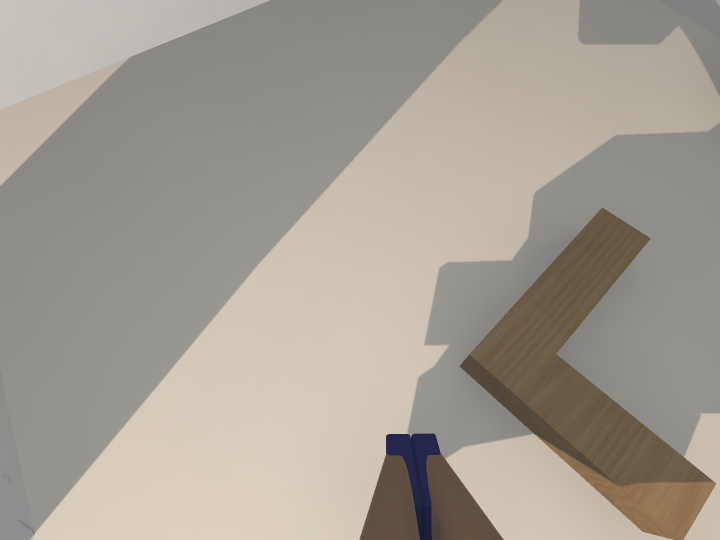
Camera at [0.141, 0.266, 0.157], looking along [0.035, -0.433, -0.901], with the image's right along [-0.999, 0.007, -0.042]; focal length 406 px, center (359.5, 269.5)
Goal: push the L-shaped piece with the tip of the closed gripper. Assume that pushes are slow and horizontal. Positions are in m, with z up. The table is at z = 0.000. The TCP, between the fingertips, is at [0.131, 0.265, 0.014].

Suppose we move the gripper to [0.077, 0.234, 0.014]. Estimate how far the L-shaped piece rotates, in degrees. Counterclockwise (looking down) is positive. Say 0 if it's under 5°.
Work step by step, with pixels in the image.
The push goes from [411, 461] to [561, 362].
In the image, it goes mostly right.
The center of mass is at [570, 352]. Projected to the push's height, it's at [575, 349].
The push's line passes through the center of mass.
Pushing right, through the center of mass, slides it with almost no turn.
Answer: 0
